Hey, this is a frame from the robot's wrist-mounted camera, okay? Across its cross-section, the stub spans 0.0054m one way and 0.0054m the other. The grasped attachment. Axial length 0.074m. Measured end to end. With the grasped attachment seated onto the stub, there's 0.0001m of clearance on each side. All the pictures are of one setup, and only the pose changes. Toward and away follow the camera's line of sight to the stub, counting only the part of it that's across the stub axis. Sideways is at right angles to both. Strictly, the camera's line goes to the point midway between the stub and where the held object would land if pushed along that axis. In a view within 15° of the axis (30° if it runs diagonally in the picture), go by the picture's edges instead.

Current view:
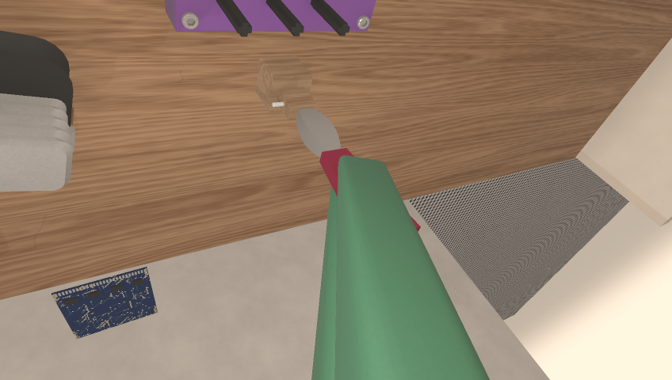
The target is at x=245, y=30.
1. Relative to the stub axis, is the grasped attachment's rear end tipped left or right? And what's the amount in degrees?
0°
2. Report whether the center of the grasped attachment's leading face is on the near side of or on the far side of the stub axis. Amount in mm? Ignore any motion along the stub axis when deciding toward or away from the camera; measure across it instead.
0.0 mm
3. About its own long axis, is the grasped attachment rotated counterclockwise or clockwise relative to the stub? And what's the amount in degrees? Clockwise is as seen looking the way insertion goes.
0°
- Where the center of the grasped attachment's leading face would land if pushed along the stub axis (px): x=245, y=30

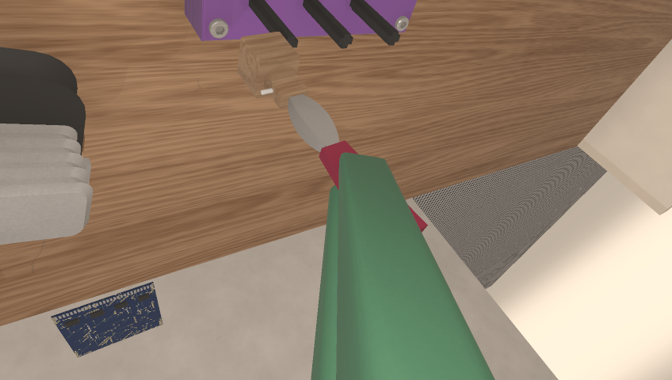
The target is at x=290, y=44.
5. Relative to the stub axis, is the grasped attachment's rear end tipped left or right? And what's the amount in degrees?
Right, 1°
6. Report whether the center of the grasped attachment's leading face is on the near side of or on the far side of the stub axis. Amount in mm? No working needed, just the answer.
Near side, 6.8 mm
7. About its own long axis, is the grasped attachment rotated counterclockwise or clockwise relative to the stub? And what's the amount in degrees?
Counterclockwise, 3°
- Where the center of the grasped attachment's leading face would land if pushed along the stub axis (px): x=256, y=49

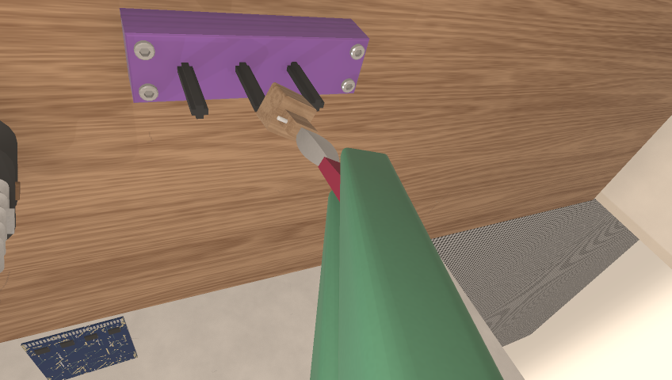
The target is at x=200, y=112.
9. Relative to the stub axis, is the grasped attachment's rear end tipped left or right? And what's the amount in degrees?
Right, 5°
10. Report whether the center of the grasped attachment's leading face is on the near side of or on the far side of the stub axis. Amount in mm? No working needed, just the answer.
Far side, 7.0 mm
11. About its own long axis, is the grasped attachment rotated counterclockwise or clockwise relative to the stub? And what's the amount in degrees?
Clockwise, 27°
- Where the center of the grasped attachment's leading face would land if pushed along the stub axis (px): x=276, y=98

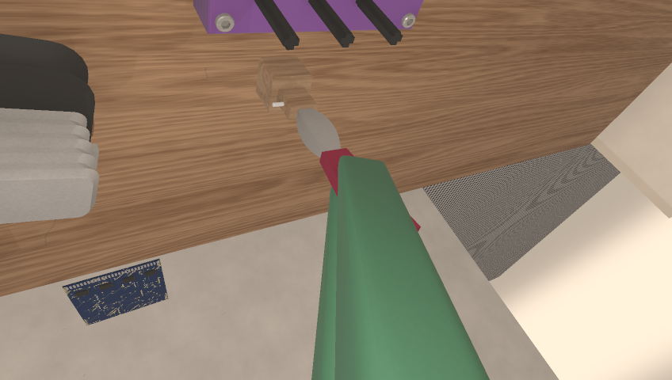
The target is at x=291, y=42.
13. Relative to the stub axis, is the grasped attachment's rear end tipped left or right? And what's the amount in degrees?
Right, 3°
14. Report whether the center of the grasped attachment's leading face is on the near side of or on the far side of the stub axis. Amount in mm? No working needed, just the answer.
Far side, 3.2 mm
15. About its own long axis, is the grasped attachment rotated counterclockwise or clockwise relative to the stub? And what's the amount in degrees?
Clockwise, 1°
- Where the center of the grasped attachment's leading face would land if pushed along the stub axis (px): x=270, y=65

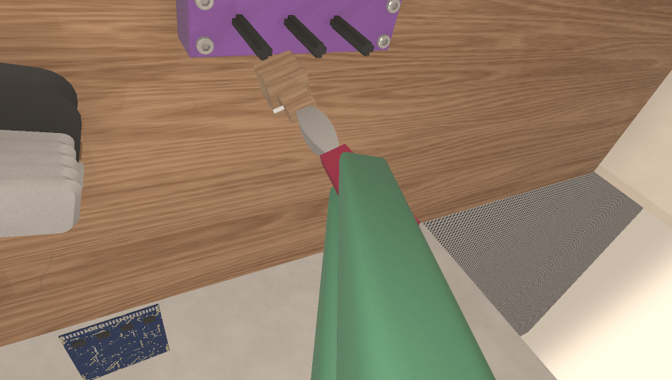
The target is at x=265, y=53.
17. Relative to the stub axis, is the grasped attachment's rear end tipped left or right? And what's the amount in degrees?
Left, 2°
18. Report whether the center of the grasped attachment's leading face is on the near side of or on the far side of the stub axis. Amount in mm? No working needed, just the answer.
Far side, 0.4 mm
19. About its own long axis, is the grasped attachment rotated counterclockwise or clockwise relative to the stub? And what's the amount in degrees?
Counterclockwise, 21°
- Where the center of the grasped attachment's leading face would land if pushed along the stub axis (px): x=262, y=56

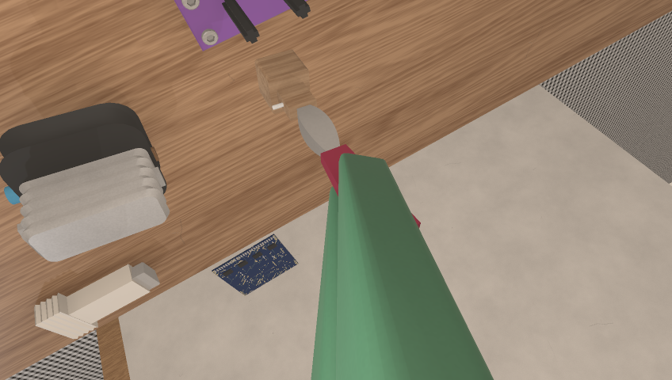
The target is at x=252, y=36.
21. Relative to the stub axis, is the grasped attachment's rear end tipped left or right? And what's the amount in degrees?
0°
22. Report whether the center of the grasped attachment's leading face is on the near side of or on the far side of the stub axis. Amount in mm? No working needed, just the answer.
Near side, 2.7 mm
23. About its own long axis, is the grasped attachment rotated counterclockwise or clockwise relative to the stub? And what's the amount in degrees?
Clockwise, 12°
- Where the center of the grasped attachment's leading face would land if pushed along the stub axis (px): x=247, y=31

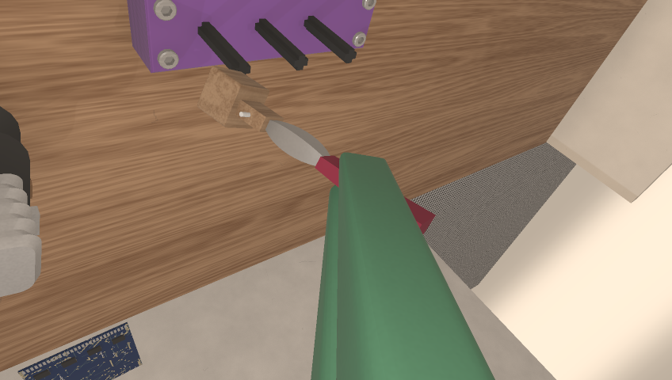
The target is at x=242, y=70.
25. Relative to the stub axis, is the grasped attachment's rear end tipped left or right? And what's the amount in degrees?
Right, 13°
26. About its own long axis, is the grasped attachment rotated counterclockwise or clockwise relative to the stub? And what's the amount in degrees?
Clockwise, 25°
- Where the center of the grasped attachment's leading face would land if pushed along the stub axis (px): x=216, y=84

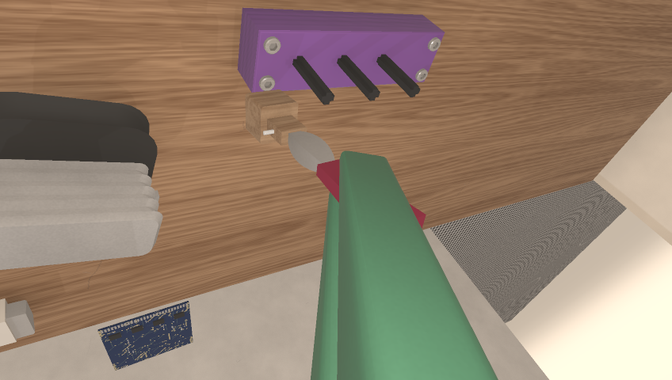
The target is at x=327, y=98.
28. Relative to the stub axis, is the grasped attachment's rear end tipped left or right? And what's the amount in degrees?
Right, 11°
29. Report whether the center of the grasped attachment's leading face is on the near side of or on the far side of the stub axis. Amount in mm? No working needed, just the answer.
Near side, 17.6 mm
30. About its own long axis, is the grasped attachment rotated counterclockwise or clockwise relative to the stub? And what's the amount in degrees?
Counterclockwise, 1°
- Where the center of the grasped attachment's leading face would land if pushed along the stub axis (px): x=259, y=103
